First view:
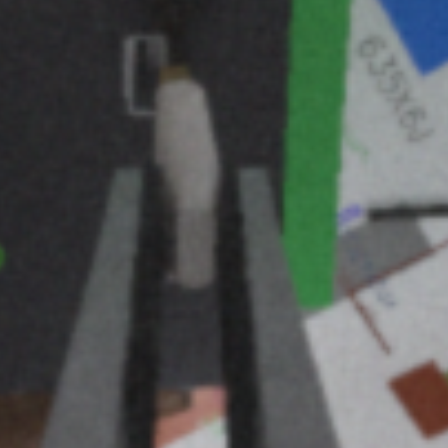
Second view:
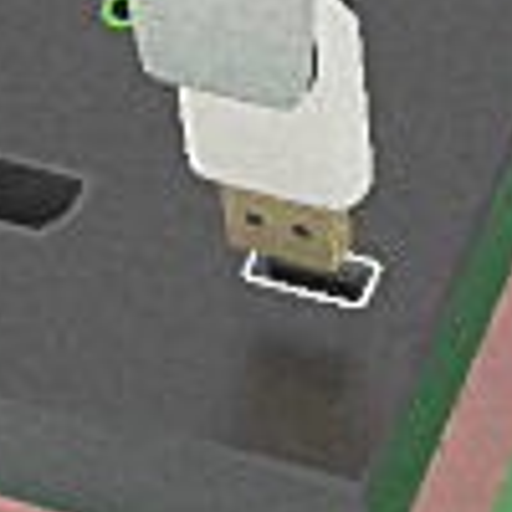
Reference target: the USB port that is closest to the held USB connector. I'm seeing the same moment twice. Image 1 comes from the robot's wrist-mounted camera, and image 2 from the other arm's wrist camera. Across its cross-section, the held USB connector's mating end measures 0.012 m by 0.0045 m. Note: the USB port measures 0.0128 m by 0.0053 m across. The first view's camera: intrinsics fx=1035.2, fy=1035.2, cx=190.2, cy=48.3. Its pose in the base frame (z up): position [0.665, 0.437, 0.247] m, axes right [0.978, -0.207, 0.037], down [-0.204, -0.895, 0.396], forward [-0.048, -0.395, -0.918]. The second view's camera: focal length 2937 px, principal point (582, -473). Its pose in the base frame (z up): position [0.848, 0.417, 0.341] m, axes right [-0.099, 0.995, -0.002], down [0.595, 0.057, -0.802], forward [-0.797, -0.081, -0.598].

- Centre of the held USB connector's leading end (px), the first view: (174, 101)
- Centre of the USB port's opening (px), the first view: (146, 75)
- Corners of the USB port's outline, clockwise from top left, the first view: (129, 40), (162, 40), (162, 110), (131, 110)
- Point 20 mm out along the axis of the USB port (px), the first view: (146, 132)
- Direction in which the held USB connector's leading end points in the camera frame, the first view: [-0.08, -0.39, 0.92]
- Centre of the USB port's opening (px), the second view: (312, 270)
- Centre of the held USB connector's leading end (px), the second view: (290, 243)
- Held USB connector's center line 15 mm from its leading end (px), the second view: (278, 149)
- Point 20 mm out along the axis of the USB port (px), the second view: (300, 143)
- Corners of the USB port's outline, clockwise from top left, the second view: (265, 237), (377, 266), (359, 304), (246, 275)
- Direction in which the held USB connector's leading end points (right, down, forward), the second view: [0.02, 0.78, 0.63]
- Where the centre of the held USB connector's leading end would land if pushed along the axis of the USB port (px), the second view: (295, 302)
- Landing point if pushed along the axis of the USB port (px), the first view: (172, 75)
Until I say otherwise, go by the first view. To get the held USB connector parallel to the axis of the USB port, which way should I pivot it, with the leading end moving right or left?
Right
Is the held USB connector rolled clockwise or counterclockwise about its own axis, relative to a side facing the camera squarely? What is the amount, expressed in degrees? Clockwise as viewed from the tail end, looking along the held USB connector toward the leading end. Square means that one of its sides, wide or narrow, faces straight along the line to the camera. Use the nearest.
7 degrees clockwise
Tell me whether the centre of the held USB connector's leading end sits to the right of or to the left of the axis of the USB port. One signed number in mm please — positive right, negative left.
4.4
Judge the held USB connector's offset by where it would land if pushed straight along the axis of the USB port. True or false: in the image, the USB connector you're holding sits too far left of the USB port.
False
